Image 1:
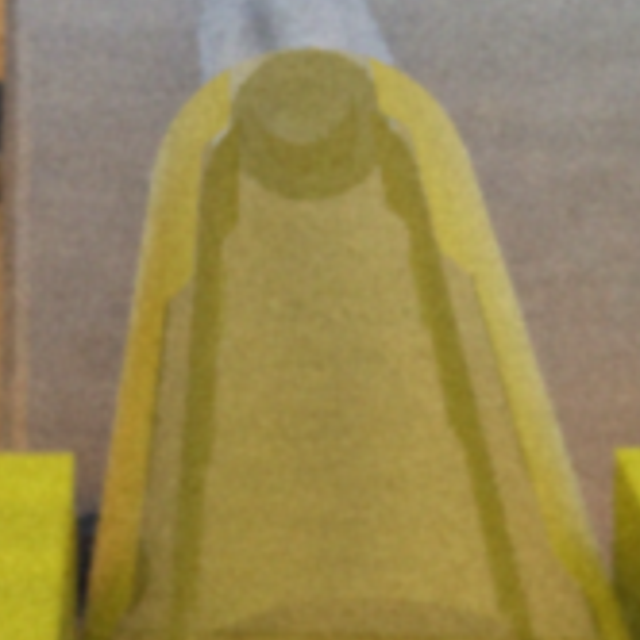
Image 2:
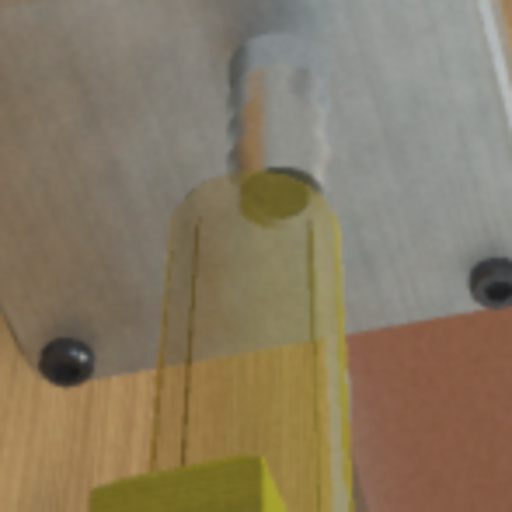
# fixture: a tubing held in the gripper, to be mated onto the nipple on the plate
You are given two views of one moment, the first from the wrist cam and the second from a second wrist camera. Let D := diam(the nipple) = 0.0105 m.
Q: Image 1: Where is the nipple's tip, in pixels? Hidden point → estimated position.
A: (309, 125)
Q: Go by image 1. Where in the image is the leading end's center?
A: (311, 200)
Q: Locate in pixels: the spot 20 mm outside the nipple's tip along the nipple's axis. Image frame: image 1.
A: (347, 278)
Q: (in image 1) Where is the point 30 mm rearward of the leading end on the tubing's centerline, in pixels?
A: (338, 515)
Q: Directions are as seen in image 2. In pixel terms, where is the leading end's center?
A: (254, 234)
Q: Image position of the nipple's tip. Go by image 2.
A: (281, 198)
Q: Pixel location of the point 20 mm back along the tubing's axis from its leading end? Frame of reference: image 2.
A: (250, 417)
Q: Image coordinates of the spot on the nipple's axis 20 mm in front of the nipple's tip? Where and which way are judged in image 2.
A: (285, 379)
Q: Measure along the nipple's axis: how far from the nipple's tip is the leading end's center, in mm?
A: 4 mm
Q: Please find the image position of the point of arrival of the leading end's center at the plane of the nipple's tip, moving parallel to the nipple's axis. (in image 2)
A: (254, 203)
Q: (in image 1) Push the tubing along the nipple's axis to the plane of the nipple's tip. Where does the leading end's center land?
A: (305, 173)
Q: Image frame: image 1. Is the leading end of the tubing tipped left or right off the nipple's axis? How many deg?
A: Right, 2.8°
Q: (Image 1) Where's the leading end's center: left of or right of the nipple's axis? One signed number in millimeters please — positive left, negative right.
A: 1
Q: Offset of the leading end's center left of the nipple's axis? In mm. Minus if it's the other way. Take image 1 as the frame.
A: 1
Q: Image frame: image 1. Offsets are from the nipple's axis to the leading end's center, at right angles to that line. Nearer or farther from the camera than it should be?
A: farther
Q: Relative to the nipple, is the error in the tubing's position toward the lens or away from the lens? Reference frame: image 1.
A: Away from the lens
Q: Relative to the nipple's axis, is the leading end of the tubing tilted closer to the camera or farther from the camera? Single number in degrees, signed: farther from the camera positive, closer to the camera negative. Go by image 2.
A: 2.7
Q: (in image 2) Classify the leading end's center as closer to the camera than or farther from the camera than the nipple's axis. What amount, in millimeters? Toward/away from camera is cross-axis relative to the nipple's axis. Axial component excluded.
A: Farther, 1 mm
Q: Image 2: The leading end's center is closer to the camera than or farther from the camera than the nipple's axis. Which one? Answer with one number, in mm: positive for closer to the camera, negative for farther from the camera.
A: -1
